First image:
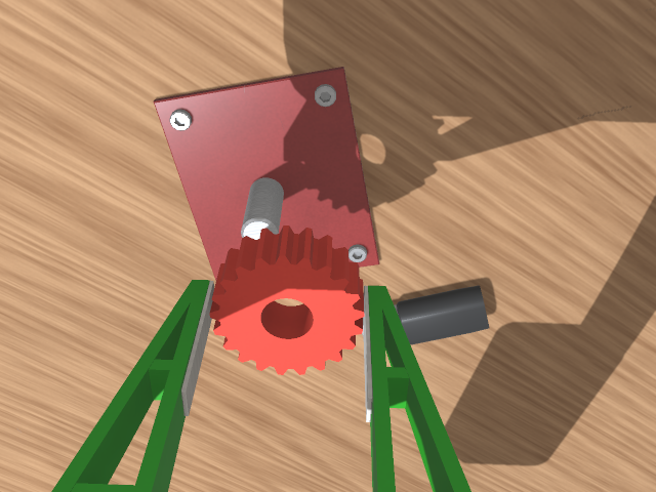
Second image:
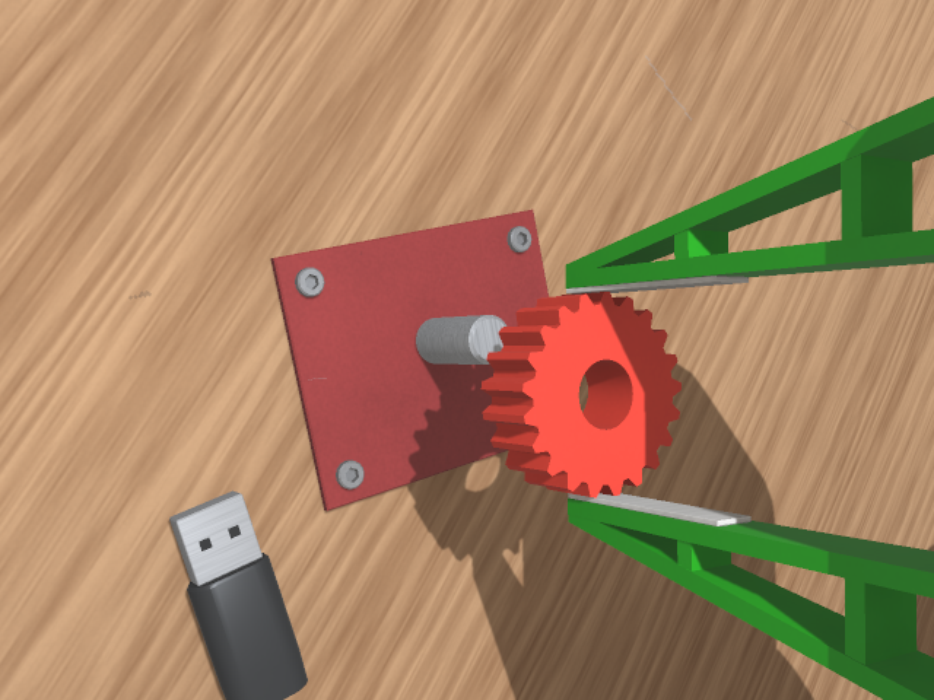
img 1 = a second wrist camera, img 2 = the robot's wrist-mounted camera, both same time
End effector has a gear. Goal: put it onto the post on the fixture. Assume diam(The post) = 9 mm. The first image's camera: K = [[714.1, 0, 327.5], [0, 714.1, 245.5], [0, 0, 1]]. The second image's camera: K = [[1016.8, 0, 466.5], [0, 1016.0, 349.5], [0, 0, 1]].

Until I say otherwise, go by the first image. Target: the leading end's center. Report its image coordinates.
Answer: (290,286)

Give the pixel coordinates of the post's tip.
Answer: (259,235)

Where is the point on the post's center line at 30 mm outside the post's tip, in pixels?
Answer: (245,316)

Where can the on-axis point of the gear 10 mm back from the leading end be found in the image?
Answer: (287,316)

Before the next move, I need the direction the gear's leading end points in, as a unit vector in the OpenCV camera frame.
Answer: [0.02, -0.56, 0.83]

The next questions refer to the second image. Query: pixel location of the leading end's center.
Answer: (562,392)

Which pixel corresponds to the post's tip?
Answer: (491,339)

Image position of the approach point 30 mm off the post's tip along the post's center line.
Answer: (599,337)

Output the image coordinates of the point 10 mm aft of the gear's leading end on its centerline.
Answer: (602,394)

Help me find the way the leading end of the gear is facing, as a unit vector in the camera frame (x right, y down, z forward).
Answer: [-0.54, 0.00, 0.84]

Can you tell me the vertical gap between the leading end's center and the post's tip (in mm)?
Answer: 20 mm

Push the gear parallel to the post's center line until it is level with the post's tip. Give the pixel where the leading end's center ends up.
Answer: (494,388)

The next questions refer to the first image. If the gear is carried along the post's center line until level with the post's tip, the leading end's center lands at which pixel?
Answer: (295,234)

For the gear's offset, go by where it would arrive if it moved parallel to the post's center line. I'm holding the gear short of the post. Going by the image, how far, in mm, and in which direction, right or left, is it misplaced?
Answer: 9 mm, right

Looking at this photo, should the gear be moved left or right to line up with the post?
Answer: It should be moved left.

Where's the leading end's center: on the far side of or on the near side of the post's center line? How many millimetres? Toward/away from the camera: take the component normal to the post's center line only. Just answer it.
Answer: Near side, 1 mm

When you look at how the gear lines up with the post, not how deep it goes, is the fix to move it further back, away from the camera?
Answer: Yes

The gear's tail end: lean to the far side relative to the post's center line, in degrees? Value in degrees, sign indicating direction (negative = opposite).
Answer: -1

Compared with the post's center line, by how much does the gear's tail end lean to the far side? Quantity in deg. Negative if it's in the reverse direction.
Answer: -1
